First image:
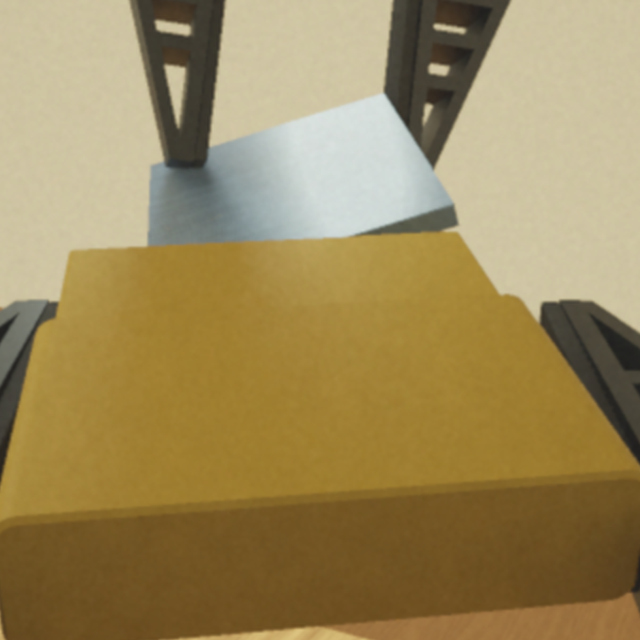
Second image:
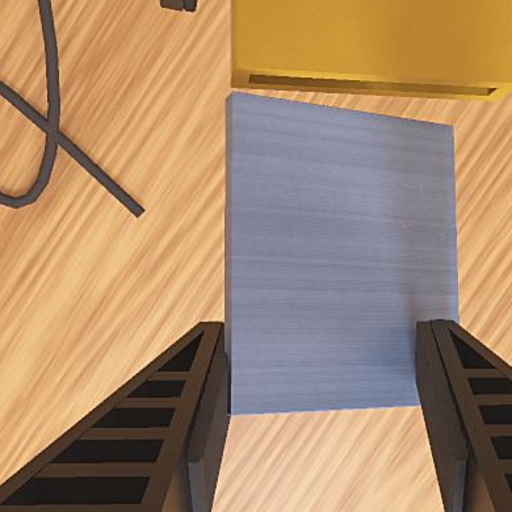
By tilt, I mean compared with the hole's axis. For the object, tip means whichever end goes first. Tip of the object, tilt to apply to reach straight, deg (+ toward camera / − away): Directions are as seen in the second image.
1.6°

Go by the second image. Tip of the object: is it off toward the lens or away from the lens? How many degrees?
Away from the lens, 1.6°

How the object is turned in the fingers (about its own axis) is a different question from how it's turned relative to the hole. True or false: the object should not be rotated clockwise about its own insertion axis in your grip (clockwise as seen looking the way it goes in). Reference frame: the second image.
True

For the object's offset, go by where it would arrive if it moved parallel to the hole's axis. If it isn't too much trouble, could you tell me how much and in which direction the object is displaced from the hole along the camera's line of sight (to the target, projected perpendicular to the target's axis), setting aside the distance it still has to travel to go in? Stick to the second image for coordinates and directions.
0.7 mm toward the camera

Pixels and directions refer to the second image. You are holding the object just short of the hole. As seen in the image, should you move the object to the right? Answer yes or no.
Yes

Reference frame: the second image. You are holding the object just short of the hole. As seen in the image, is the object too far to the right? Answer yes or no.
No

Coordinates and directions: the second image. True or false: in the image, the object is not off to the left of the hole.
False

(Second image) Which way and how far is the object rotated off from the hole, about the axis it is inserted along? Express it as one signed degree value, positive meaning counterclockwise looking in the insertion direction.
-15.9°

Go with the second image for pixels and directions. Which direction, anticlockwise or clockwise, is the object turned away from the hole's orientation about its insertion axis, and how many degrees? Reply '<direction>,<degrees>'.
clockwise,15.9
